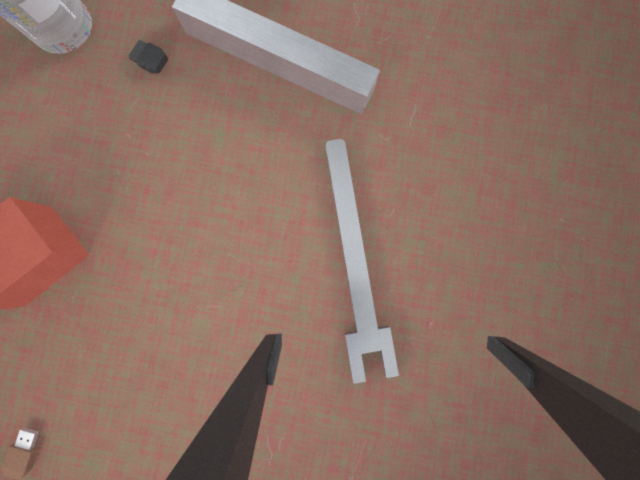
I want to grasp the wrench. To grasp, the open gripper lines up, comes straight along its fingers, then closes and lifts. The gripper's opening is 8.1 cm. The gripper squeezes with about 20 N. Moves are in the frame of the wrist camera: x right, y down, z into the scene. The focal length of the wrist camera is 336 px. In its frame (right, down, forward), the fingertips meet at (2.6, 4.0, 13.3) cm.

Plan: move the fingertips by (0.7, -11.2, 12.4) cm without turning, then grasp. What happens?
The fingers miss it, and close on air.

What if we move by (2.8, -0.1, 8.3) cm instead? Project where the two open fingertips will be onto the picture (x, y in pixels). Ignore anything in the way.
(340, 299) and (466, 301)

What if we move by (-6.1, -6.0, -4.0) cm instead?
(43, 162) and (338, 167)
